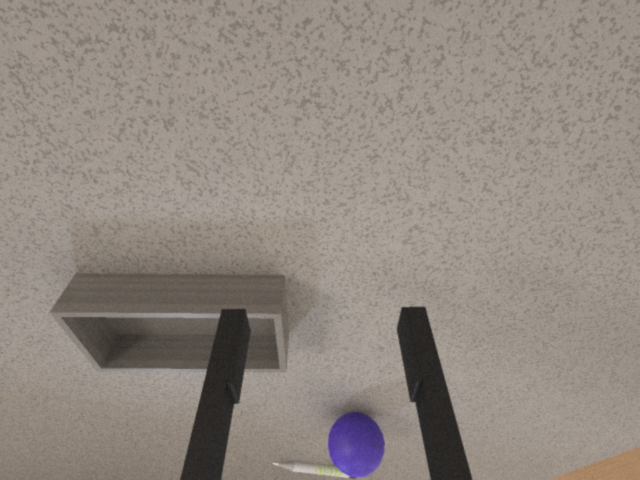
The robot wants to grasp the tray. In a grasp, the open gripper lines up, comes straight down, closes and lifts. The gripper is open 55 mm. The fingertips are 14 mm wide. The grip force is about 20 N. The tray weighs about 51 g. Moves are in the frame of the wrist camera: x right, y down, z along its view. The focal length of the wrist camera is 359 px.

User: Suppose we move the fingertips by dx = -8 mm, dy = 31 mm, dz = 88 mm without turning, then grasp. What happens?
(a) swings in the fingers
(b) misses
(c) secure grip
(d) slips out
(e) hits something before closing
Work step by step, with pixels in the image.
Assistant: Open fingertips: (263, 338) and (353, 337)
Their height above the table: 18 mm
Way in: clear.
The fingers overlap it by 9 mm from their tips.
Width at the pads: 3 mm
Once gripped, the pads press on it head-on.
Weight: about 51 g
Center of mass: (188, 319), 58 mm horizontally from the middle of where it's gripped
The pads can hold that.
Answer: c

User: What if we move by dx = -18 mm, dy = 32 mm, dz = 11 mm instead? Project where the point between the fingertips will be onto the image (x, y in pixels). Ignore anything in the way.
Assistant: (277, 392)

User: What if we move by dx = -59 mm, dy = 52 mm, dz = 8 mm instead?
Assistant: (170, 447)

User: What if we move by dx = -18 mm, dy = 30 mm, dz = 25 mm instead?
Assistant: (281, 375)
